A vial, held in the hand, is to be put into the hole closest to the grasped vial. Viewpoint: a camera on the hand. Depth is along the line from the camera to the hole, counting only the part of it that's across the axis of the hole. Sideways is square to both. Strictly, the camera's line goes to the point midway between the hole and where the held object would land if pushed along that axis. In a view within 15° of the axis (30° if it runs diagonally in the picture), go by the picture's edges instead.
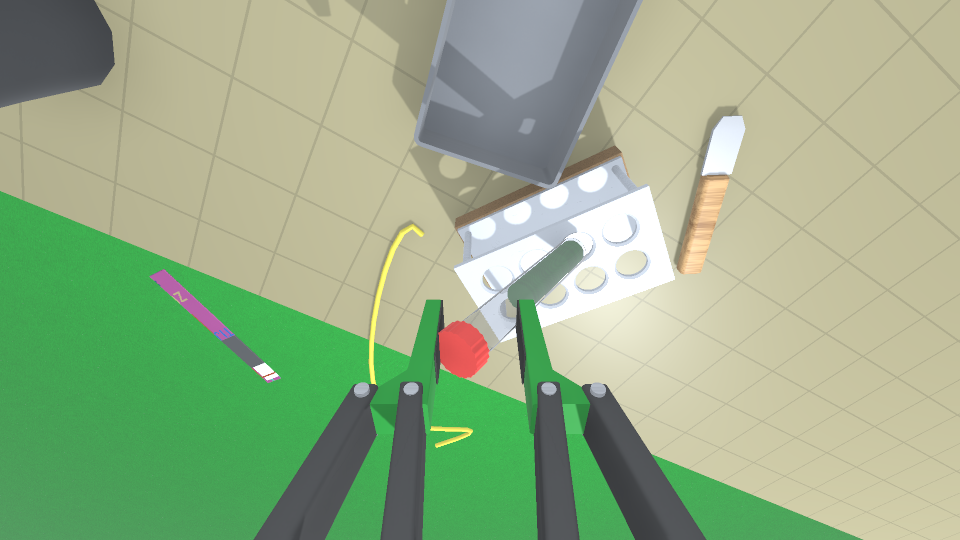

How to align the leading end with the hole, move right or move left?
right
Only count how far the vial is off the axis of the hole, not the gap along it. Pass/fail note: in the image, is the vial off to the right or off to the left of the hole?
Off to the left
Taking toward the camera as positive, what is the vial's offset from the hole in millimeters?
2.4 mm
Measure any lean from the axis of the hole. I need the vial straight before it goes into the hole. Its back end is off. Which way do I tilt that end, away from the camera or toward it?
Away from the camera.
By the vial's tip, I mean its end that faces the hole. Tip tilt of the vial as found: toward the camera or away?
As found, the tip is tilted 21° away from the camera.
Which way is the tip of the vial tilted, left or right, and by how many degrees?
Right, 29 degrees
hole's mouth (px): (577, 248)
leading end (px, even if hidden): (573, 250)
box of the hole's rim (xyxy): [561, 233, 593, 261]
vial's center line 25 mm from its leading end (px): (553, 268)
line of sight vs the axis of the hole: 33 deg
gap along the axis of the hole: 4.8 mm
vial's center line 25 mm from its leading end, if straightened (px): (582, 275)
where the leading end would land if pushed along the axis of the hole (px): (571, 246)
